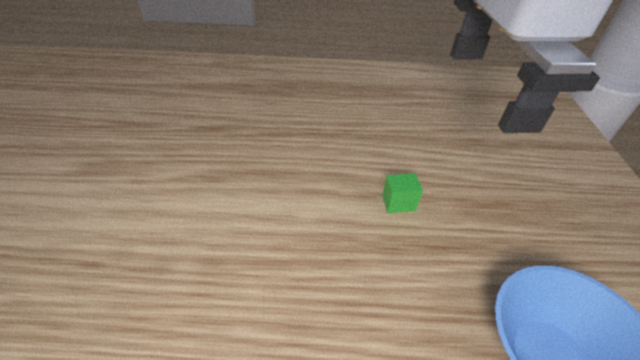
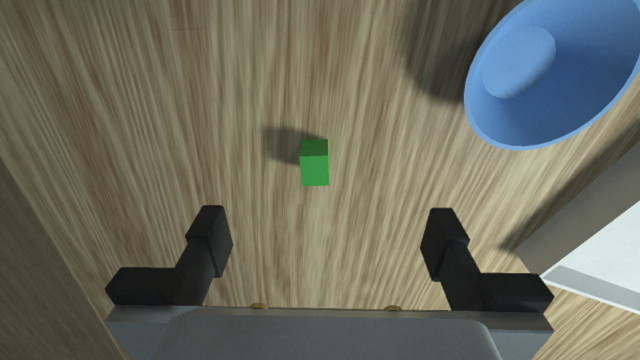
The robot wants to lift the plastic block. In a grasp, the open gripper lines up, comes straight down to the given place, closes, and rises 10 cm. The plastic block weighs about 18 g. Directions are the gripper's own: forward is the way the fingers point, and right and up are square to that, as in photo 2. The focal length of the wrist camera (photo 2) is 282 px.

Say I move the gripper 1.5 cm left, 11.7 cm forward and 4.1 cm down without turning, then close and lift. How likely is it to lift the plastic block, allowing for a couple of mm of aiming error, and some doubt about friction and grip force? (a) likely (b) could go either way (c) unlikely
a

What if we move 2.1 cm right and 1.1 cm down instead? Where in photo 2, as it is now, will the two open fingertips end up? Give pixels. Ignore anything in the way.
(278, 244) and (466, 246)

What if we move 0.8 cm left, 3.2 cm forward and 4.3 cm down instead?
(244, 242) and (382, 244)

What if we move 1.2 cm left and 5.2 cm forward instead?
(234, 166) and (378, 167)

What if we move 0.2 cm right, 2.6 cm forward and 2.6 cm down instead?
(254, 228) and (405, 230)

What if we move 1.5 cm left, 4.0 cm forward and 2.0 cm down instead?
(229, 204) and (372, 206)

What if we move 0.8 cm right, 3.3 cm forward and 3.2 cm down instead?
(268, 228) and (410, 230)

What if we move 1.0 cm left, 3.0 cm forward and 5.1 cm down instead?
(242, 253) and (377, 255)

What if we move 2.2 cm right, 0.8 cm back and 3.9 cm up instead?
(267, 156) and (523, 158)
